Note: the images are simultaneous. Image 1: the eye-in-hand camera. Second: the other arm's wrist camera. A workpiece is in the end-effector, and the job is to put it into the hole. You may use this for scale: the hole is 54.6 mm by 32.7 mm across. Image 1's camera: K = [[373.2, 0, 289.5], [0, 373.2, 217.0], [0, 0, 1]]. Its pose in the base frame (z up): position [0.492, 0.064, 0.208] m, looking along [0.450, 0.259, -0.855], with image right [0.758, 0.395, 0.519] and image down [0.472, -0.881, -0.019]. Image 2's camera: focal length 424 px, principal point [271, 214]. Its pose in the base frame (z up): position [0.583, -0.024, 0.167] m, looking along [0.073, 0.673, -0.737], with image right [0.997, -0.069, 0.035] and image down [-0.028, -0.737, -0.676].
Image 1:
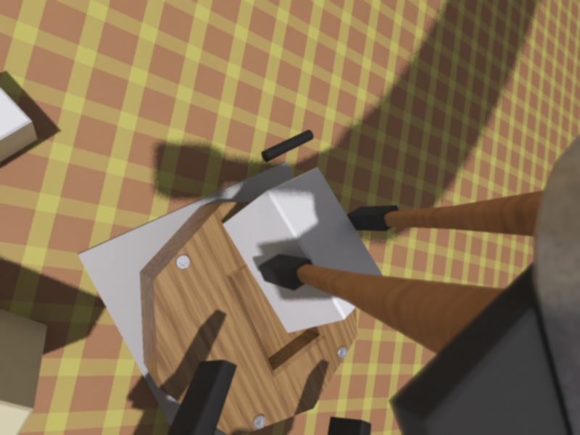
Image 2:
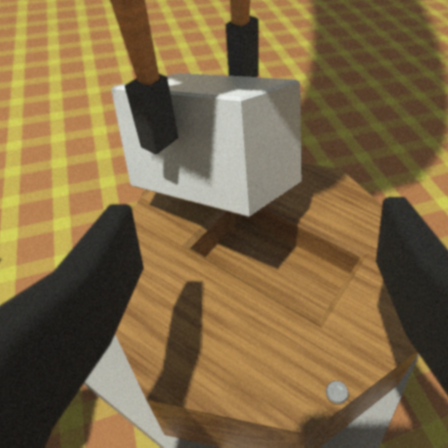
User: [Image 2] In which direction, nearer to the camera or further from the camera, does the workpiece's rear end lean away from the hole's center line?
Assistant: Further
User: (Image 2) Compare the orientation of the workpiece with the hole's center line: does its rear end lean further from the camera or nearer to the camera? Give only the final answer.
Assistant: Further
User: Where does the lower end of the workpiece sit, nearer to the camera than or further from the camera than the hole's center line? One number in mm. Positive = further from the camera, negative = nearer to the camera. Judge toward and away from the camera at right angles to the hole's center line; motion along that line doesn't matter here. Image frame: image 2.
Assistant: +16.9
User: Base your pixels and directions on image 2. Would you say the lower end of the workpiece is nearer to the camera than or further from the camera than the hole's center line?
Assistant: Further
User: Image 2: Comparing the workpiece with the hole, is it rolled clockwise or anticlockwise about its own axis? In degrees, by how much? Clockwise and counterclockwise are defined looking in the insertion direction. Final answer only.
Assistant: 0.0°
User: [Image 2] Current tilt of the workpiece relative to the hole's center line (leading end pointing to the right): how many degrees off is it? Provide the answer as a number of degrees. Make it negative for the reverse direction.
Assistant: +3.2
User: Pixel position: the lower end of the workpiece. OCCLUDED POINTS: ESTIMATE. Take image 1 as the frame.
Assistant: [278, 262]
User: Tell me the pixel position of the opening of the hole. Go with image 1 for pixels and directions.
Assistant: [280, 308]
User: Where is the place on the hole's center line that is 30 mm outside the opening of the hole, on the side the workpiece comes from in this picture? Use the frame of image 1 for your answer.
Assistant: [314, 321]
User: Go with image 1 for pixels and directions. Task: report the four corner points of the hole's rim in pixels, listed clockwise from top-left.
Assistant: [231, 276], [285, 245], [322, 335], [275, 372]
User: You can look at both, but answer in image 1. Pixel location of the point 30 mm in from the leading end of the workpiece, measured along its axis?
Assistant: [321, 241]
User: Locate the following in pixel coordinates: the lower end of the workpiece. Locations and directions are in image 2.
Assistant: [215, 185]
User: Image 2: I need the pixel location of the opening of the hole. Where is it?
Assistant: [275, 249]
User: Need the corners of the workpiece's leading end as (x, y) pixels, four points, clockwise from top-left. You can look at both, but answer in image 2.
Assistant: [134, 186], [190, 162], [298, 183], [248, 216]
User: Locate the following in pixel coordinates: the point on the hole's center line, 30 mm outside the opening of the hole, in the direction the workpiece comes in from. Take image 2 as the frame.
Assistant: [279, 191]
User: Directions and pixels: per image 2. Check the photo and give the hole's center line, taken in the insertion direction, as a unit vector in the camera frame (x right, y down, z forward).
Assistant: [-0.03, 0.68, 0.74]
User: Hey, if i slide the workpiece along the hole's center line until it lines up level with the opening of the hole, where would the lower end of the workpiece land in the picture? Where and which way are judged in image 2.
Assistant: [217, 216]
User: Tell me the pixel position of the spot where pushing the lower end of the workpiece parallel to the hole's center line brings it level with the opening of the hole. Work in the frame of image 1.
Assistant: [261, 259]
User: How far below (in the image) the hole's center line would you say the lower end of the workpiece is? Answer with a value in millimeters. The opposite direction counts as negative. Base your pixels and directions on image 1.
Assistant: -20.5
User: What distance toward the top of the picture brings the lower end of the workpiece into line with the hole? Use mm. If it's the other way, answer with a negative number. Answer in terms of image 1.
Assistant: -20.5
